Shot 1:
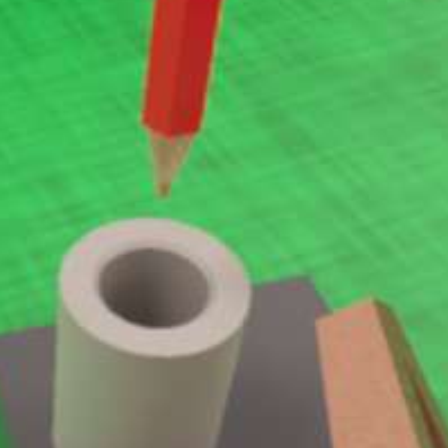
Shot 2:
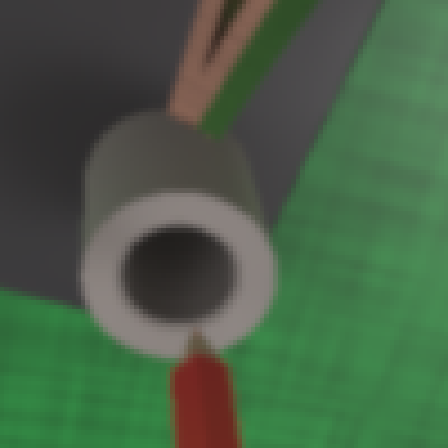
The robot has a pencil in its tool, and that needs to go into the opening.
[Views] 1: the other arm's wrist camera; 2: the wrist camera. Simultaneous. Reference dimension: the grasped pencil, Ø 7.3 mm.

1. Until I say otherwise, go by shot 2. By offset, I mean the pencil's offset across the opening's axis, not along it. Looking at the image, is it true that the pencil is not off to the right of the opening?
No
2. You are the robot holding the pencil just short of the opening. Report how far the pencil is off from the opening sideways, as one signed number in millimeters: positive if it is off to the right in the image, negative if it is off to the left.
+1 mm
